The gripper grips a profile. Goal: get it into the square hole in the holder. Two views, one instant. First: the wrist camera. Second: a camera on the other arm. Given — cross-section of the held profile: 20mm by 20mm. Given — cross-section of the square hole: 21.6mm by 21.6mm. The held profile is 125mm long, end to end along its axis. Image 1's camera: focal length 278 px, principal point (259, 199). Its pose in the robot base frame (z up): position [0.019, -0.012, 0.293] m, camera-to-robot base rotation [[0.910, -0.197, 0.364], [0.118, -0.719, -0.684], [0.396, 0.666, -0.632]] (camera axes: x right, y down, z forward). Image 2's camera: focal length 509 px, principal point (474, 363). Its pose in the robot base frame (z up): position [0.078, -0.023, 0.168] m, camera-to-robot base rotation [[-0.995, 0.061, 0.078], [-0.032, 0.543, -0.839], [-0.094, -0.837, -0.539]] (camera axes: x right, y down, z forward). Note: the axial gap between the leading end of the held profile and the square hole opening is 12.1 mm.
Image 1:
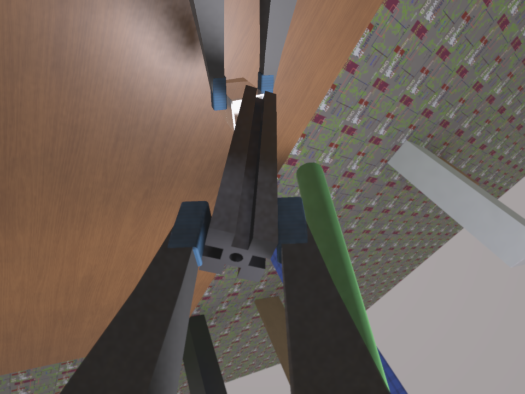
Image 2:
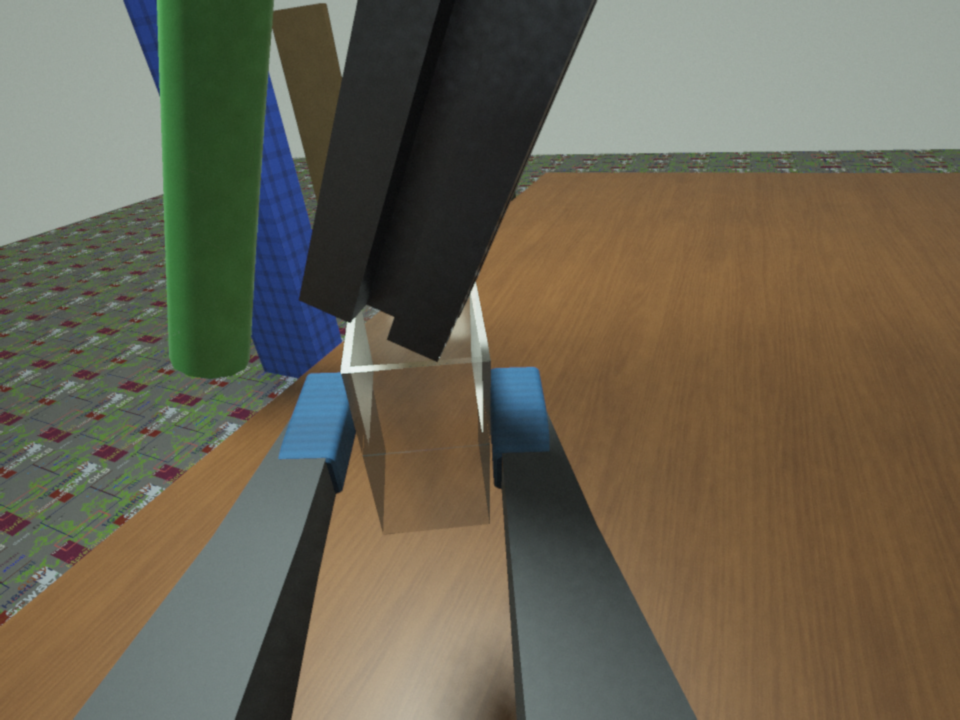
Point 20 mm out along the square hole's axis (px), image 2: (402, 217)

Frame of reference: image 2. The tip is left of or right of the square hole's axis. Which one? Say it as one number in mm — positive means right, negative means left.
-3

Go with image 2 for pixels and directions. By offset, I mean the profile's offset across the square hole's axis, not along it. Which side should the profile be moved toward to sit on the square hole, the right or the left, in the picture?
right
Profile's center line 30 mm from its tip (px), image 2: (463, 86)

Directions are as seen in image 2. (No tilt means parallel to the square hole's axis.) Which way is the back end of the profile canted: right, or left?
It's canted right.

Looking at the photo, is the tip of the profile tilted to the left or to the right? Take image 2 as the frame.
To the left.
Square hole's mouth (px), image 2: (415, 322)
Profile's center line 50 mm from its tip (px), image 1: (252, 140)

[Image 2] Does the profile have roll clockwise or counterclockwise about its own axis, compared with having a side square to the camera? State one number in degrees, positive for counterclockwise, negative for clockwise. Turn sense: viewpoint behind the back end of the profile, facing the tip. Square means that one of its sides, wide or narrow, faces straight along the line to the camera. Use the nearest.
-10
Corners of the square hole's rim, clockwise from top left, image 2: (358, 292), (469, 284), (482, 356), (349, 367)
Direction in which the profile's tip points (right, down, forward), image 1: [0.04, -0.63, 0.77]
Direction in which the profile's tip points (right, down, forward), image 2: [-0.36, 0.74, 0.57]
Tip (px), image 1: (256, 104)

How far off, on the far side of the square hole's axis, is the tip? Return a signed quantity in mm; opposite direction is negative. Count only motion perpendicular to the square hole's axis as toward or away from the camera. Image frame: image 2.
-10
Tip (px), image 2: (393, 298)
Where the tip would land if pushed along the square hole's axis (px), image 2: (402, 359)
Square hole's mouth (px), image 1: (249, 114)

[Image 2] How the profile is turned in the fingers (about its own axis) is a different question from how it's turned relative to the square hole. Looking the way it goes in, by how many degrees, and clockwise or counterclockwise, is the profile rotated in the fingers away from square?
It's rotated 19° clockwise away from square.

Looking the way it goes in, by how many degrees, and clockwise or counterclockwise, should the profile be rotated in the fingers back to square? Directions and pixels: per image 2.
It should be rotated 19° counterclockwise back to square.
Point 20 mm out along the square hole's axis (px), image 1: (258, 124)
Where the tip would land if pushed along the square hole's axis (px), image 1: (251, 99)

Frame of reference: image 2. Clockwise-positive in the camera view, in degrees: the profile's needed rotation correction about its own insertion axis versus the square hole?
-19°

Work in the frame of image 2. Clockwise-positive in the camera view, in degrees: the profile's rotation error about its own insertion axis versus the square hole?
19°

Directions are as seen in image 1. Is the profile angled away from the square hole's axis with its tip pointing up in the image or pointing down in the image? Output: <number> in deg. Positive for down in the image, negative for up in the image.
-3
